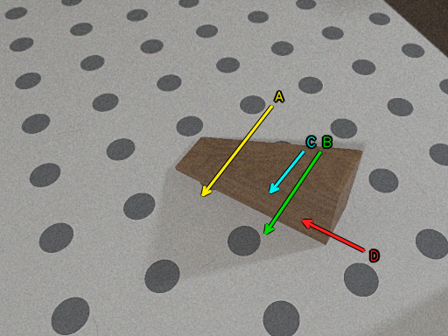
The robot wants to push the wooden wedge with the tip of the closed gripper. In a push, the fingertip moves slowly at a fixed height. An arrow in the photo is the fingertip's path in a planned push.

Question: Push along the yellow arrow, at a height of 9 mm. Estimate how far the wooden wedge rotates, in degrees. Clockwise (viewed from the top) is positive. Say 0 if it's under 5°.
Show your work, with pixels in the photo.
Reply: The push goes from (271, 106) to (203, 194).
In the photo, it goes mostly down.
The center of mass is at (280, 181). Projected to the push's height, it's at (280, 188).
The push's line passes left of the center of mass.
Pushing down, left of the center of mass, turns it counterclockwise.
Answer: -42
